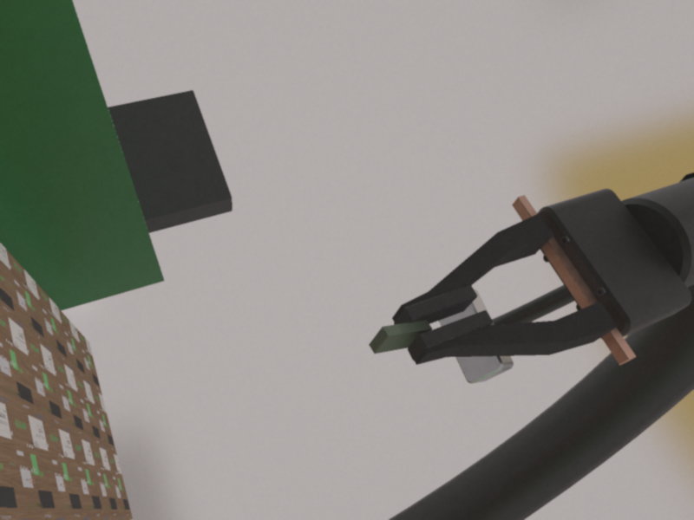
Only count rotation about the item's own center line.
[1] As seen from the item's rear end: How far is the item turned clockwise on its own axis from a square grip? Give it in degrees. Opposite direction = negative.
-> 10

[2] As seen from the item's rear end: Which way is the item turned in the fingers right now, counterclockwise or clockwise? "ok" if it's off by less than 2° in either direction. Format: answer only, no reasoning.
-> Clockwise
